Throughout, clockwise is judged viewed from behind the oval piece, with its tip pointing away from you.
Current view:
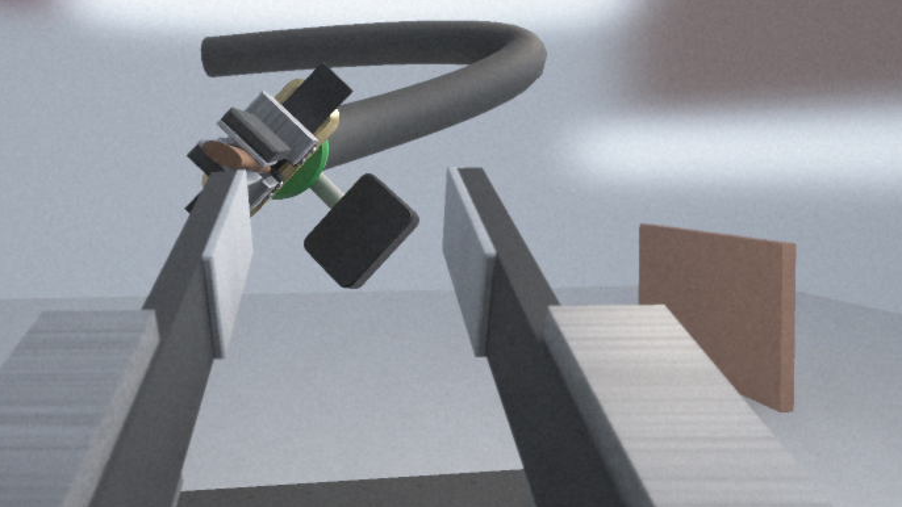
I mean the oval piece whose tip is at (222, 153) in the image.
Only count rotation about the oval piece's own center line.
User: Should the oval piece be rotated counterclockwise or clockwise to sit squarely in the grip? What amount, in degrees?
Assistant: counterclockwise, 18°
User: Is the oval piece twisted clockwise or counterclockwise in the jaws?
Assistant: clockwise
